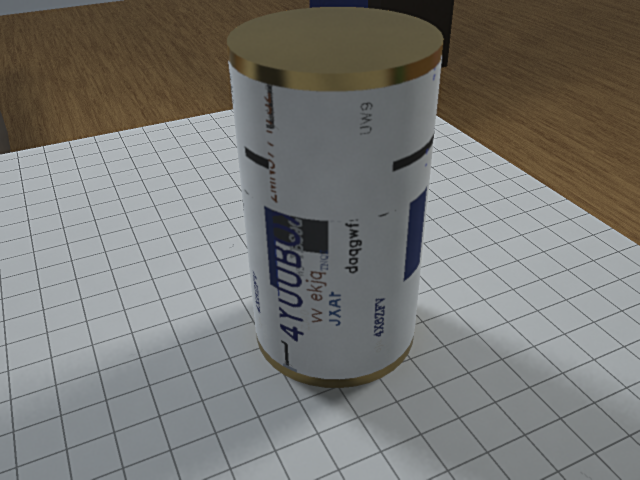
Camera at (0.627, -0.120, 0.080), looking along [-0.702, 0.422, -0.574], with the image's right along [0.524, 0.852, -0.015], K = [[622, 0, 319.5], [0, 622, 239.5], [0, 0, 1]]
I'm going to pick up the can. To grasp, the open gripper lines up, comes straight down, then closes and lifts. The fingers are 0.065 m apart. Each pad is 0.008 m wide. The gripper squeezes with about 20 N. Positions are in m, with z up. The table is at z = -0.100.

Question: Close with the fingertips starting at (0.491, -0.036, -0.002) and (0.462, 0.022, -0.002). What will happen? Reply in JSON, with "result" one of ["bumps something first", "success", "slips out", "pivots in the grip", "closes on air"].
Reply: {"result": "bumps something first"}
